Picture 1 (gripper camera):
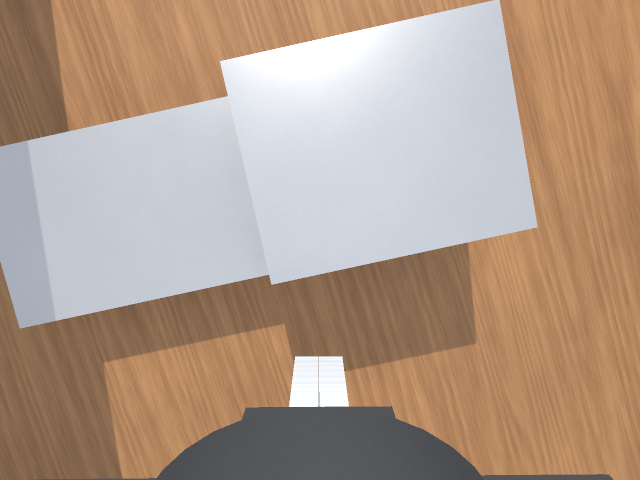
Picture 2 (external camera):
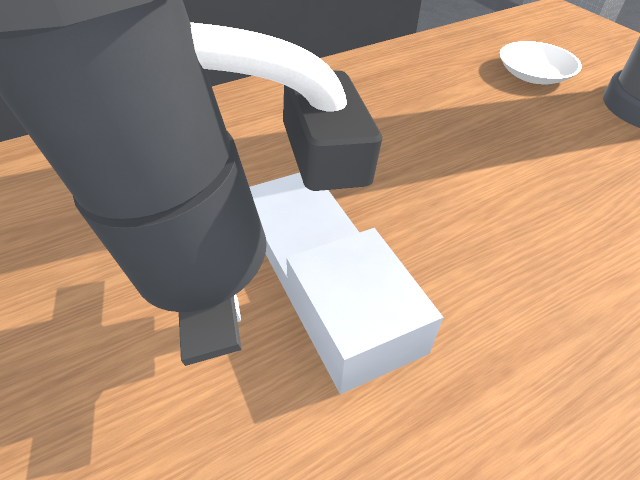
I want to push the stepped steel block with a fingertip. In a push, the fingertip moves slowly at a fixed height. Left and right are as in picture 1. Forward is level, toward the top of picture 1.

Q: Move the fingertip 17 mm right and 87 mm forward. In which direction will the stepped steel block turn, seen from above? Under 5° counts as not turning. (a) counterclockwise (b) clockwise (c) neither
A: a
